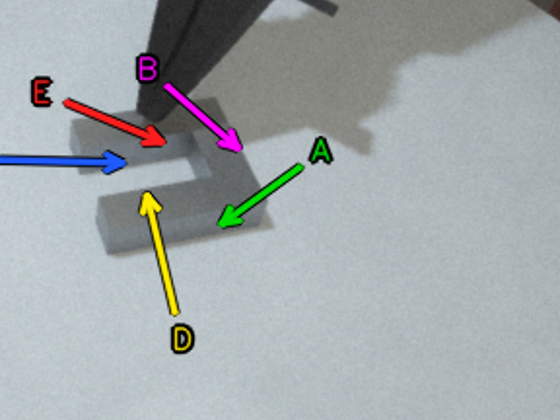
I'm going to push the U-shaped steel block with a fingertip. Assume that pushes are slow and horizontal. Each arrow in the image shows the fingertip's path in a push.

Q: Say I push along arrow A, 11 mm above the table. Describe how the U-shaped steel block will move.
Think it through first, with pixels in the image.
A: The push goes from (299, 167) to (222, 223).
In the image, it goes mostly left.
The center of mass is at (172, 170).
The push's line passes below the center of mass.
Pushing left, below the center of mass, turns it clockwise.
Answer: It slides, and turns clockwise by about 25° (seen from above).
